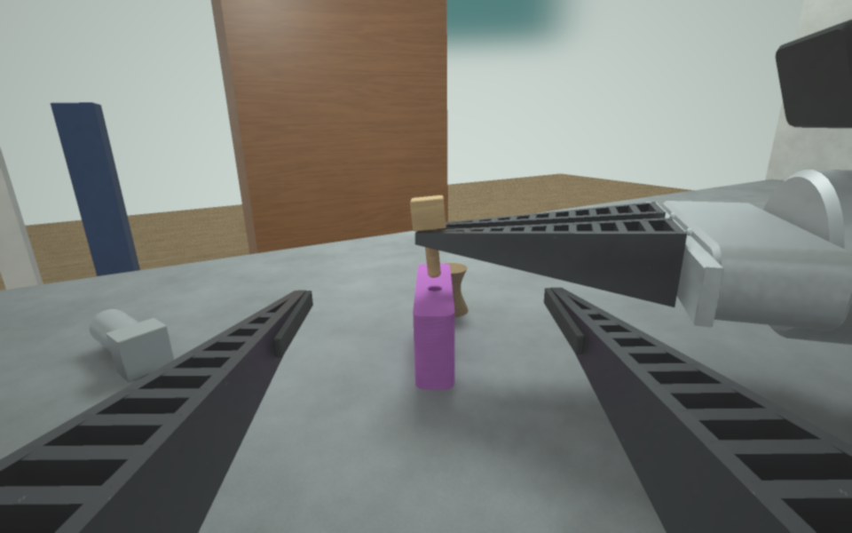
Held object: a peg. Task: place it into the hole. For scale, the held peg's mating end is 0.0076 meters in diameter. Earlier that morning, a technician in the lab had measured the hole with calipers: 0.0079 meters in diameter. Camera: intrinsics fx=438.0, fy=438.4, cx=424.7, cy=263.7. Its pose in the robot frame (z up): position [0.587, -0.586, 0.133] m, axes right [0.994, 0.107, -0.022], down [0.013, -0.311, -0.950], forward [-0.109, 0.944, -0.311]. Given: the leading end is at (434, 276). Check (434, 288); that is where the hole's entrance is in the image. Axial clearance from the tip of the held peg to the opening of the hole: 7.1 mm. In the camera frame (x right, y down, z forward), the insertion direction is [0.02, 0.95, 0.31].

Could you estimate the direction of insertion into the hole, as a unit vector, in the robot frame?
[0.00, 0.00, -1.00]

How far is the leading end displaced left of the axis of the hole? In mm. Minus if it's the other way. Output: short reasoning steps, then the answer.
Leading end at (434, 276), hole at (434, 288)
Gap along the axis ≈ 7.1 mm
Pushed straight in, it lands at (434, 288)
Its miss has a component of 0.0 px left
Scale that way ≈ 1.75 px/mm
Offset = 0.0 / 1.75 = 0.0 mm
So: 0.0

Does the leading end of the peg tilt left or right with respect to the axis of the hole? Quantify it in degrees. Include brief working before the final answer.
Leading end at (434, 276)
30 mm back along its center line: (429, 224)
If it were straight, that would be at (433, 224)
The difference has a component of 4.3 px left
At about 1.83 px/mm, that's 4.3 / 1.83 = 2.3 mm
Its top leans asin(2.3 / 30) = 4° that way, so its leading end points right
So: Right, 4 degrees

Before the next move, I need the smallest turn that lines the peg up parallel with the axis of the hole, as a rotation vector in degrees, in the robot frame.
[3, 5, 0]
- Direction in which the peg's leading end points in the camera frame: [0.10, 0.96, 0.25]
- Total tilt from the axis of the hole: 6 degrees
